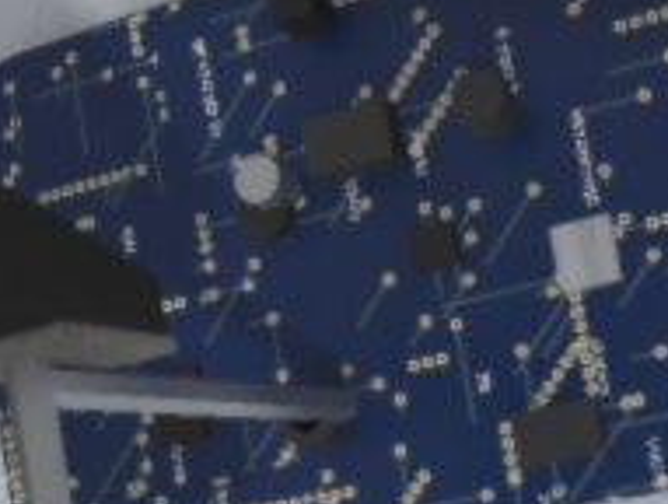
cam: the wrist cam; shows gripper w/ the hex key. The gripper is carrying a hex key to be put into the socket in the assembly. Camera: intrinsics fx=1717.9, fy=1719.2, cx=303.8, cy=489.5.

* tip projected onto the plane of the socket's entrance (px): (357, 406)
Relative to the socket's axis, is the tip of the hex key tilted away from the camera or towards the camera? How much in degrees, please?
towards, 6°
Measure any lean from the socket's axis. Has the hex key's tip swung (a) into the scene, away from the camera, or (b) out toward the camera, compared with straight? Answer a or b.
b
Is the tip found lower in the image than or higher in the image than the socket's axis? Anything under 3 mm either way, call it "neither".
neither
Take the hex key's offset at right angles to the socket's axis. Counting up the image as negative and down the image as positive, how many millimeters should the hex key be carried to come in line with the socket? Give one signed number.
+1.9 mm
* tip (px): (345, 404)
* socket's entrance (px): (305, 415)
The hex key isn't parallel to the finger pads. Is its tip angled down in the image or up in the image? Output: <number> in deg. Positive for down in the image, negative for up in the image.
-1
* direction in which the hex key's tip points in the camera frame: [0.48, -0.01, 0.87]
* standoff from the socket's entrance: 3.9 mm
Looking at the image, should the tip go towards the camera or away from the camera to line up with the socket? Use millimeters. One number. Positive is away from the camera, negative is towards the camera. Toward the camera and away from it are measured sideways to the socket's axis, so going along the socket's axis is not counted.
6.5
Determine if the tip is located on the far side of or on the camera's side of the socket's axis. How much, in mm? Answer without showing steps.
camera's side, 6.5 mm
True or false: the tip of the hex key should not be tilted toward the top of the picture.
True
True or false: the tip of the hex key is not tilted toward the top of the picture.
False
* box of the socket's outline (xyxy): [288, 397, 321, 433]
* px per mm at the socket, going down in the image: 8.3
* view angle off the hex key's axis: 28°
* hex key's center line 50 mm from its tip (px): (90, 388)
